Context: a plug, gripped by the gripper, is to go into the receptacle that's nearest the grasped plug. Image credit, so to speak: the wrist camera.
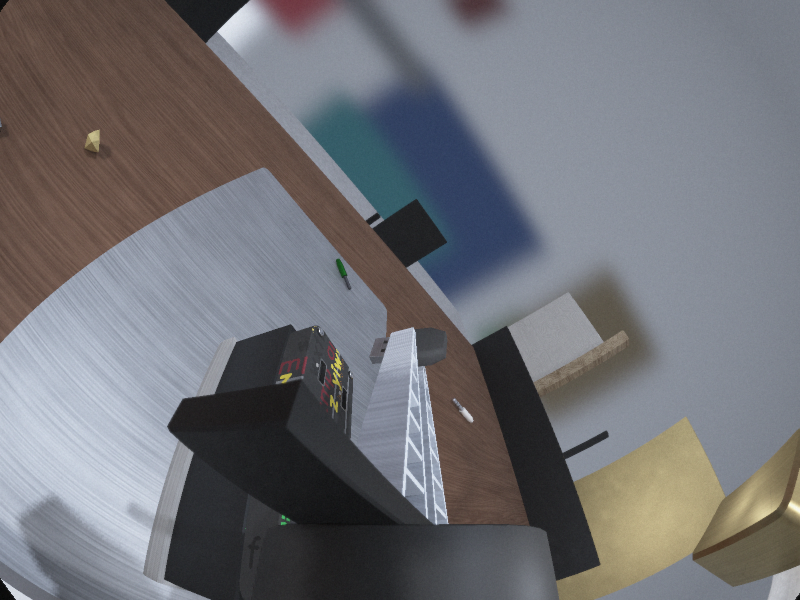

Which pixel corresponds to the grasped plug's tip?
[373, 350]
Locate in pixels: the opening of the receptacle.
[322, 372]
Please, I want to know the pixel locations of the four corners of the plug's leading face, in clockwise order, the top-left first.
[375, 338], [378, 345], [372, 364], [368, 356]
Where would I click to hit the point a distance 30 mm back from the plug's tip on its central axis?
[441, 344]
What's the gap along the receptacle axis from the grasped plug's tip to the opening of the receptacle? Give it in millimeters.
28.1 mm
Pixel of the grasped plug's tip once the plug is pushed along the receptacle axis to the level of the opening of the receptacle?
[318, 365]
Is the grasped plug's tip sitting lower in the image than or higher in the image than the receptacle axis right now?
higher
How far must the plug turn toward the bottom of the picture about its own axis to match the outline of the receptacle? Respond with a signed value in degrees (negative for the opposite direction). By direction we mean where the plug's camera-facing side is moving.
5
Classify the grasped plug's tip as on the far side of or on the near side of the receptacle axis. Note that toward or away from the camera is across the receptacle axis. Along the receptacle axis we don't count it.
near side
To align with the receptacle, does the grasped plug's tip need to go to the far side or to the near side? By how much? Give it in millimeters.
far side, 2.2 mm
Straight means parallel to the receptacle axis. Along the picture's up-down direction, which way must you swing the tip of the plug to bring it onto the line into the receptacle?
Downward
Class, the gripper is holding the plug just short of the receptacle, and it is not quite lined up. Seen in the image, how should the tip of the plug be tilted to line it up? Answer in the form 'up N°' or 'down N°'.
down 10°
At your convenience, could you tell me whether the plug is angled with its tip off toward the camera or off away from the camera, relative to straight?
Away
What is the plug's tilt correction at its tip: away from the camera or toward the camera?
The tip needs 7° toward the camera.
